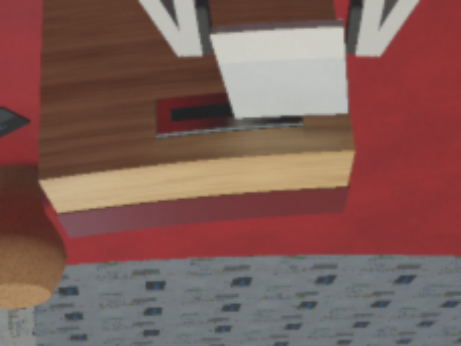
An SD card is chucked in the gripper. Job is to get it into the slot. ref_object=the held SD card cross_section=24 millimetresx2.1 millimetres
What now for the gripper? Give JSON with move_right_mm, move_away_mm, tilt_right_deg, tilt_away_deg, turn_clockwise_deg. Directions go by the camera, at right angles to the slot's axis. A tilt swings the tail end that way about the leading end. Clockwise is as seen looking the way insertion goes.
{"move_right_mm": -13.6, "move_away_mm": 2.2, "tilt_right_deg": 7, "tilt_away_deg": 0, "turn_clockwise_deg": -5}
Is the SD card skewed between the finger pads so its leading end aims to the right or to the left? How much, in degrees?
right, 6 degrees
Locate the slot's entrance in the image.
(228, 109)
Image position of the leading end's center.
(291, 111)
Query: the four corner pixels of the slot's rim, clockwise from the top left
(169, 108), (286, 99), (287, 112), (170, 122)
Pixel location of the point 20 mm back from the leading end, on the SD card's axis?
(282, 61)
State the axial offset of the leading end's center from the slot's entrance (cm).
0.3 cm
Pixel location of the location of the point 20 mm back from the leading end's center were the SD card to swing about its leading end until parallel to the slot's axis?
(294, 61)
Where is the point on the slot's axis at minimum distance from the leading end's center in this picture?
(227, 104)
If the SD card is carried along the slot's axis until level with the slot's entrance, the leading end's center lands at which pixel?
(291, 117)
